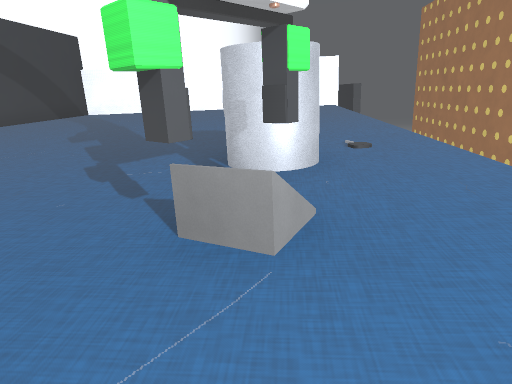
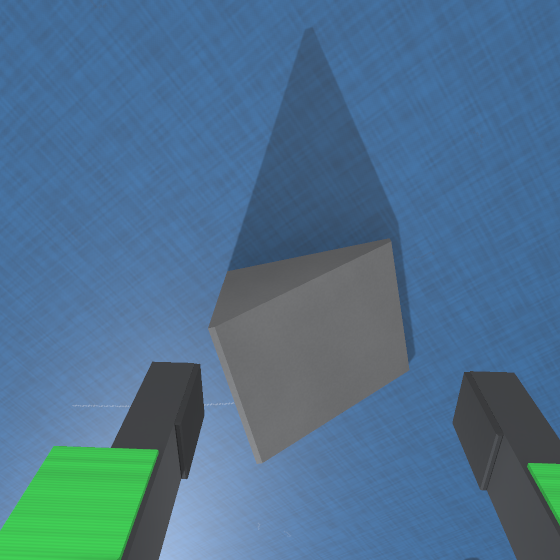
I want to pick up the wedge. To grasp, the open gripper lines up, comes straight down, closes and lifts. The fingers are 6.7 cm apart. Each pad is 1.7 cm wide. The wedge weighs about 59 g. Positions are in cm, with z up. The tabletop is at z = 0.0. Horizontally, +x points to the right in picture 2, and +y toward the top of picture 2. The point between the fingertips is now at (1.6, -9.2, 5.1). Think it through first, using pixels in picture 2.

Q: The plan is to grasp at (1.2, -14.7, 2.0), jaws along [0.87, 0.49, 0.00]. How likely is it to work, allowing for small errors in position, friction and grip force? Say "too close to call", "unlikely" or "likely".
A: Open fingertips: (231, 481) and (389, 422)
Their height above the table: 2.0 cm
Way in: clear.
Between the pads: nothing. They close 0.3 cm to the side of it.
Answer: unlikely
